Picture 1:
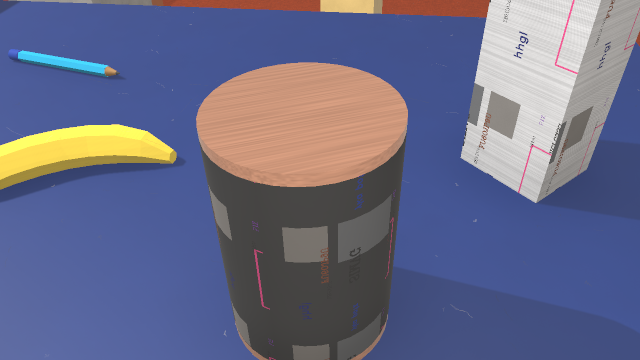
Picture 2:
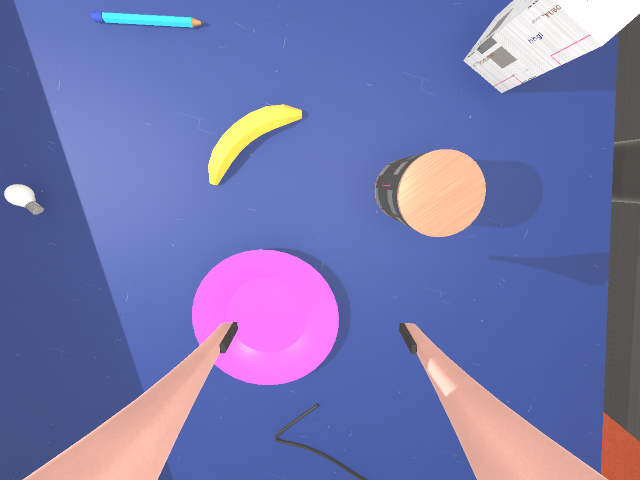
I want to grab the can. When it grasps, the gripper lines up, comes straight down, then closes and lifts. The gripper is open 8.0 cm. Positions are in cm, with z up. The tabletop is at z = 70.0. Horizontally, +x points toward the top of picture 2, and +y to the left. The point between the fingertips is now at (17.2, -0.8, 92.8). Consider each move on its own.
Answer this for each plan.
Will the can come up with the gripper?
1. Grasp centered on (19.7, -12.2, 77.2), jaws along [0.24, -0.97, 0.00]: No.
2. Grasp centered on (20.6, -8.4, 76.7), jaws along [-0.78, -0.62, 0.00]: No.
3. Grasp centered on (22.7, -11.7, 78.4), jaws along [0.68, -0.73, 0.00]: Yes.
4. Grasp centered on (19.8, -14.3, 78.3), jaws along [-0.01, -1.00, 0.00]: No.
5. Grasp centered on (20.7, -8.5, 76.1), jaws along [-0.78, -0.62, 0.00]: No.
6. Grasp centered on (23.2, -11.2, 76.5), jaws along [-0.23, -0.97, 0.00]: Yes.
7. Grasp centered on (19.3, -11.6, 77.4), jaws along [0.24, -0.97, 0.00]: No.
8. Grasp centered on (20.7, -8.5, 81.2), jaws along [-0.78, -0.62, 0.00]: No.
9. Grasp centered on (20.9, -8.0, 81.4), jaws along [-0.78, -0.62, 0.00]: No.
